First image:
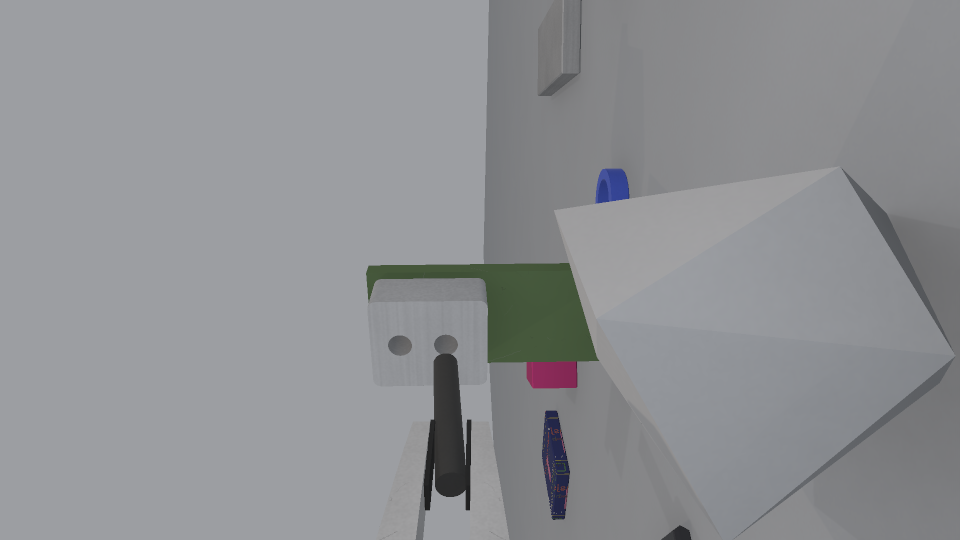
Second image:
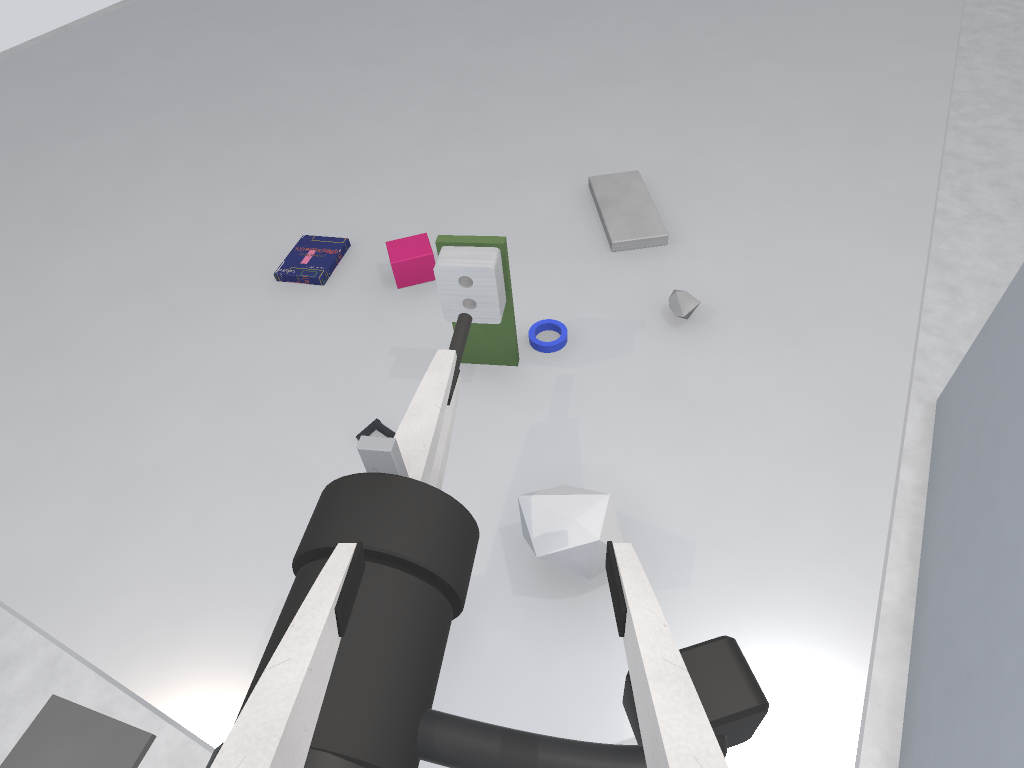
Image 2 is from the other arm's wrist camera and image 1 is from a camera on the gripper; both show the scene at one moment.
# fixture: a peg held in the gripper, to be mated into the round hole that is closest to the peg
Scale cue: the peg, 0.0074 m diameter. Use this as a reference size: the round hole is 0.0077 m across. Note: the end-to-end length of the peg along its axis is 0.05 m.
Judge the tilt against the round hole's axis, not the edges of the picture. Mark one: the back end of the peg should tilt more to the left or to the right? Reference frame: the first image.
left
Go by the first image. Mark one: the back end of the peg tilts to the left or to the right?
right
